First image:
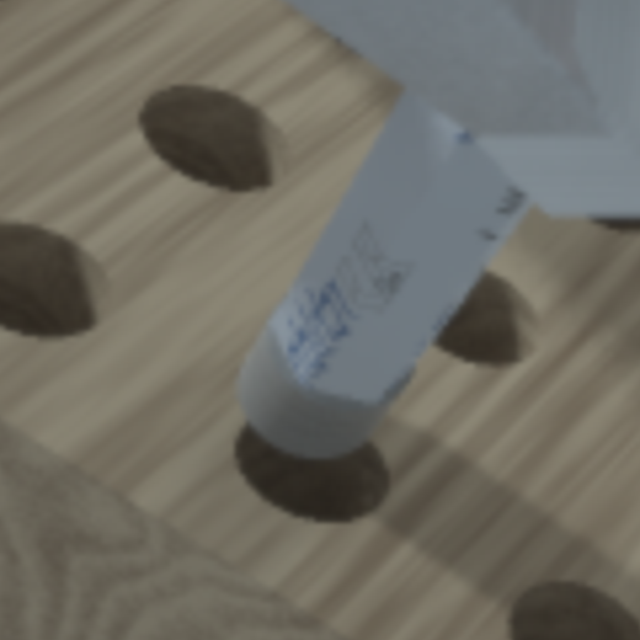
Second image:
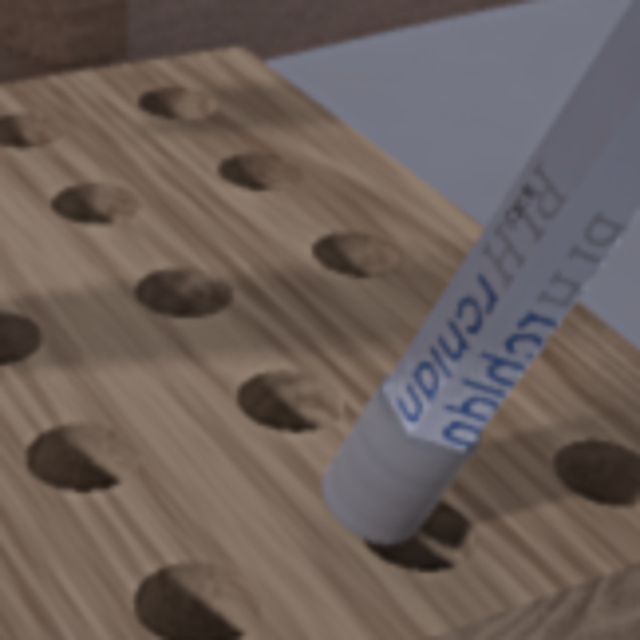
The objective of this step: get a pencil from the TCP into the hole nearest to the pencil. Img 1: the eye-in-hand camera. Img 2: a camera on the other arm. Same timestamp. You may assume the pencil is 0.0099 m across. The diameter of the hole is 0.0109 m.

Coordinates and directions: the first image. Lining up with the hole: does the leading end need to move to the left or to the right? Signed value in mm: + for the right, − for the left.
+2.2
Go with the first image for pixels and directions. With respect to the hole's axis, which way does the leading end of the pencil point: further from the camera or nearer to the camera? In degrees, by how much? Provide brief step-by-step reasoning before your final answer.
If it were straight, the pencil would be seen about 41° from end-on
It's seen about 21° from end-on
Its back end leans 41 - 21 = 20° nearer to the camera, so its leading end points further from the camera
Final answer: 20° further
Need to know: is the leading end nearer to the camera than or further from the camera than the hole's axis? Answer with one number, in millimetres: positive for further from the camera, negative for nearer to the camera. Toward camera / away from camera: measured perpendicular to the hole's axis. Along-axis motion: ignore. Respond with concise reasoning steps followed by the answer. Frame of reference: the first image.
The first image: leading end at (307, 400), hole at (313, 464)
The second image: leading end at (368, 505), hole at (418, 532)
Let g be the gap along the axis, d the offset away from the first image's camera, and s the offset to the right in the first image
s ≈ -2.2 mm
In the first image it looks 4.4 mm out along the axis: 0.65 g + 0.76 d + 0.01 s = 4.4
In the second image it looks -4.9 mm across the axis (right is positive): -0.83 d + 0.55 s = -4.9
Solving: g = 1.6 mm, d = 4.4 mm
Final answer: +4.4
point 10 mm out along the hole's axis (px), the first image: (350, 385)
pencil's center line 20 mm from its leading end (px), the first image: (363, 314)
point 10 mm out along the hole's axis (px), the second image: (434, 443)
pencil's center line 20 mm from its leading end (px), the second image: (466, 360)
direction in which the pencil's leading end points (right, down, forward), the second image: [-0.38, 0.54, 0.75]
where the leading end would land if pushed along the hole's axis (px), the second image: (366, 518)
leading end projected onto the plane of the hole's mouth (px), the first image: (302, 412)
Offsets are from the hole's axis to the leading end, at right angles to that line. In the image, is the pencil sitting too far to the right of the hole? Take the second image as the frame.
No
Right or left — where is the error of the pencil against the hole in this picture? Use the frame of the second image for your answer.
Left
